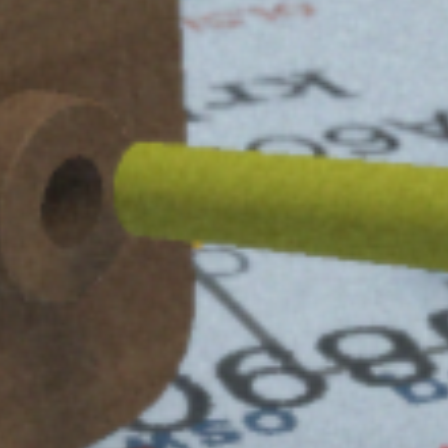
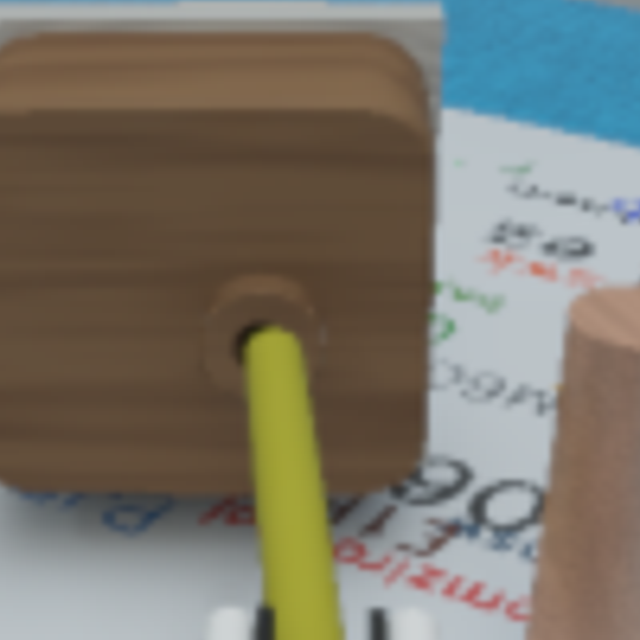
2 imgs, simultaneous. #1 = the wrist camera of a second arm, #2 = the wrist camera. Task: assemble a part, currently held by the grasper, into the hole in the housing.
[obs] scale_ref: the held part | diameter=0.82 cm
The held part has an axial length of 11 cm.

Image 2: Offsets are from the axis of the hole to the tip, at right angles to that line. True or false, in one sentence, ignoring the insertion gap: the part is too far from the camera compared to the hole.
False, it is not too far from the camera.
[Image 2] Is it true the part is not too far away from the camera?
Yes
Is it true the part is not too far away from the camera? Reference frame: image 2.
Yes
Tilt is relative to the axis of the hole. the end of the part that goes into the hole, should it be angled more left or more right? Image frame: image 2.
right
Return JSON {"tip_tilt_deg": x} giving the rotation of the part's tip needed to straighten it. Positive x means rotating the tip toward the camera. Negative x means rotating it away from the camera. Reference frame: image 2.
{"tip_tilt_deg": 5}
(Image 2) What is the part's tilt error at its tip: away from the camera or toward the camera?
The tip is off by 5° away from the camera.
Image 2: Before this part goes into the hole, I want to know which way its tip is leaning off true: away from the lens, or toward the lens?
Away from the lens
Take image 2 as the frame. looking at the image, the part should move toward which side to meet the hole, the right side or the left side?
the left side
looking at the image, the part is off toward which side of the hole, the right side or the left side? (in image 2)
the right side
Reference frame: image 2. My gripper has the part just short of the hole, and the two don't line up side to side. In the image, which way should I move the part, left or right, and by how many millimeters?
Left, 1.9 mm
